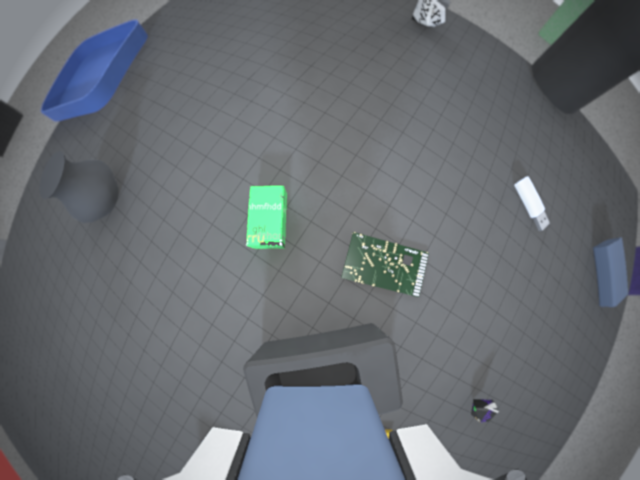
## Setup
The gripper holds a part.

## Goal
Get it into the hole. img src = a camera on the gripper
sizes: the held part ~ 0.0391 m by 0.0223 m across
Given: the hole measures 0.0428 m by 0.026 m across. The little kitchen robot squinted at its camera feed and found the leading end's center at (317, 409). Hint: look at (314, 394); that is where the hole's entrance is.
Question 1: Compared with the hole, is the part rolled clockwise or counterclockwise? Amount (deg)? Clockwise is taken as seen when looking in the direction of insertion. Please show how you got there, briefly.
Across its leading end, its midline runs from (268, 409) to (367, 407)
Matched to the hole, that would run from (269, 415) to (366, 400)
So it's rolled about 10° clockwise
Final answer: Clockwise, 10 degrees
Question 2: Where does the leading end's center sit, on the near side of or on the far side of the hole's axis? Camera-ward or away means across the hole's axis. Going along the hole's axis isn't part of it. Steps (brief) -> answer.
Leading end at (317, 409), hole at (314, 394)
Gap along the axis ≈ 17.5 mm
Pushed straight in, it lands at (318, 391)
Its miss has a component of 2.8 px to the near side
Scale that way ≈ 1.93 px/mm
Offset = 2.8 / 1.93 = 1.5 mm
Final answer: Near side
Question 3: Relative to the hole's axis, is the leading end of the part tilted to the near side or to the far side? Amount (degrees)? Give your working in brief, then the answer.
Leading end at (317, 409)
30 mm back along its center line: (319, 464)
If it were straight, that would be at (316, 457)
The difference has a component of 7.7 px to the far side
At about 2.41 px/mm, that's 7.7 / 2.41 = 3.2 mm
Its tail end leans asin(3.2 / 30) = 6° that way, so its leading end points to the near side
Final answer: Near side, 6 degrees
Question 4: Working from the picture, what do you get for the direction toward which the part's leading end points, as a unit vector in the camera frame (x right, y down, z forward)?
[-0.04, 0.01, 1.00]
